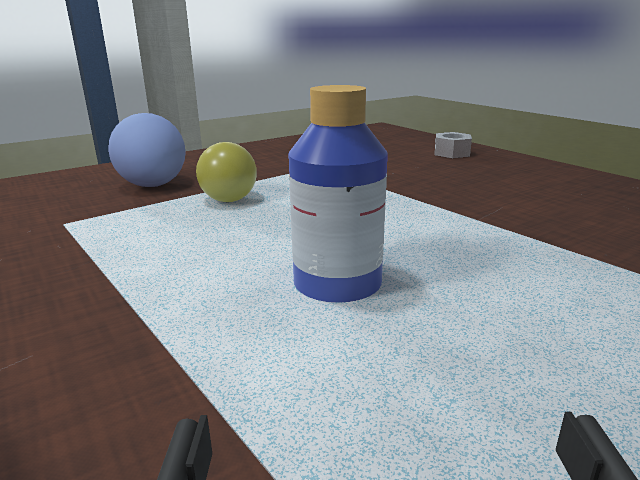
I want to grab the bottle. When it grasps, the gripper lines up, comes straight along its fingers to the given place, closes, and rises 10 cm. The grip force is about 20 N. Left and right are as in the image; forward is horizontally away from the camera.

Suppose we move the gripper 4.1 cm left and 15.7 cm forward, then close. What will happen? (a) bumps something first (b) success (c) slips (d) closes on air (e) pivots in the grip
a

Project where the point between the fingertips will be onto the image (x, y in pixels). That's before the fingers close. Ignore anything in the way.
(274, 210)

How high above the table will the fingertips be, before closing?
4.6 cm

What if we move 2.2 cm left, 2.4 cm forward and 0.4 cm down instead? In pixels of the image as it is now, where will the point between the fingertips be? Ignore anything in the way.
(301, 383)

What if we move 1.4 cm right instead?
(439, 431)

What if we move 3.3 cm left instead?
(249, 433)

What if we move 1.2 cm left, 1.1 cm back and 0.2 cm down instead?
(338, 477)
